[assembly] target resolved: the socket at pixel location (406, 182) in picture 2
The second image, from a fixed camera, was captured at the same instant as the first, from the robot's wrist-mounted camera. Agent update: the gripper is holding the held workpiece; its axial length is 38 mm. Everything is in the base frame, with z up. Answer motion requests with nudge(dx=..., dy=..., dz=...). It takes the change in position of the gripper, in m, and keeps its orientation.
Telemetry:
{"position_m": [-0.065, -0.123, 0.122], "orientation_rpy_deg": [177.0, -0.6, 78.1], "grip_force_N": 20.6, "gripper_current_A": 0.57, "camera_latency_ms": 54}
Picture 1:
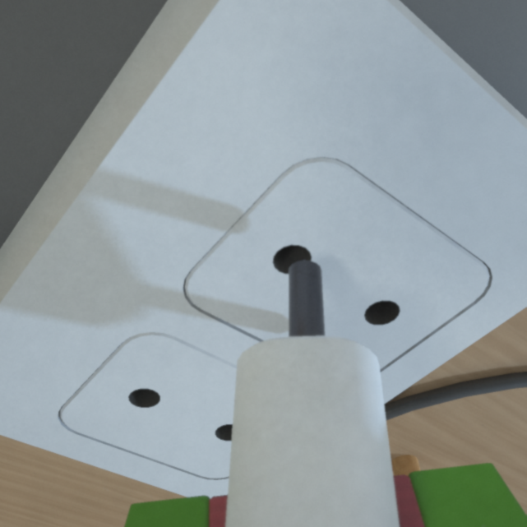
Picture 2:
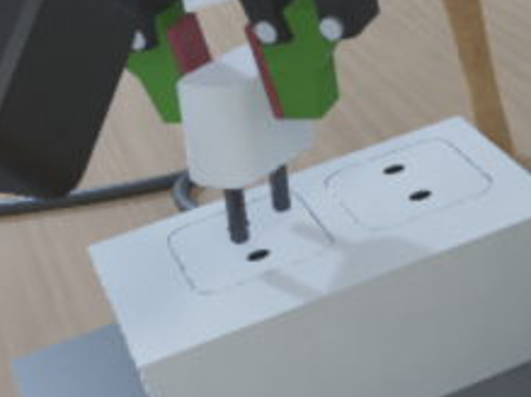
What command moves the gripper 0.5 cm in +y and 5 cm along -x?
nudge(dx=-0.050, dy=0.005, dz=0.000)
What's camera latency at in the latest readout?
54 ms
